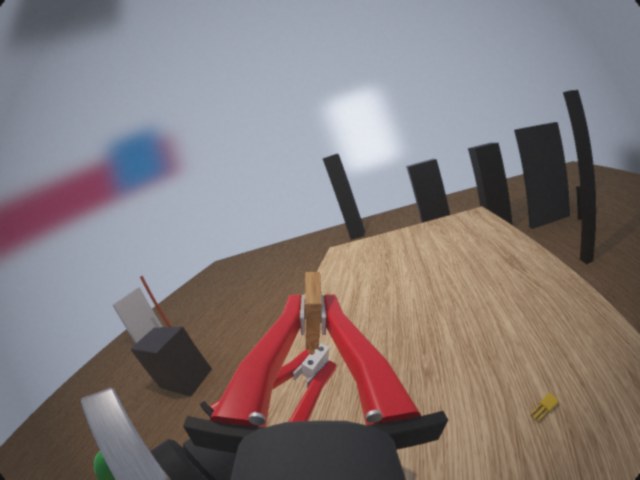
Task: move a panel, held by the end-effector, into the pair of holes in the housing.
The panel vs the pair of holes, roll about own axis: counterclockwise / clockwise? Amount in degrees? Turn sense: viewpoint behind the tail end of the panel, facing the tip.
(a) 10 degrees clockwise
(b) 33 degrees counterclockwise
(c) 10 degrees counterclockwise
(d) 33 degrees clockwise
b
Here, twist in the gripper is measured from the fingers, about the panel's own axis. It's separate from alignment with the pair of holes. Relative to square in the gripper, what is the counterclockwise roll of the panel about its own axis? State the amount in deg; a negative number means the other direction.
0
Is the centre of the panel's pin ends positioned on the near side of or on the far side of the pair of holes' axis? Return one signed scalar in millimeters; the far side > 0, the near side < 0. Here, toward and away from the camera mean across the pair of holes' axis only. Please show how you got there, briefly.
Tip at (311, 343), pair of holes at (315, 355)
Gap along the axis ≈ 28.8 mm
Pushed straight in, it lands at (311, 360)
Its miss has a component of 5.4 px to the near side
Scale that way ≈ 0.85 px/mm
Offset = 5.4 / 0.85 = 6.4 mm
Answer: -6.4
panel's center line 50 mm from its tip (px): (312, 304)
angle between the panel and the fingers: 70 degrees
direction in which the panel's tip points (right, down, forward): [-0.04, 0.85, 0.52]
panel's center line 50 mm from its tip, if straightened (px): (311, 302)
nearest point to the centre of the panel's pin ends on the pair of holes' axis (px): (316, 337)
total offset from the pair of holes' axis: 7.5 mm
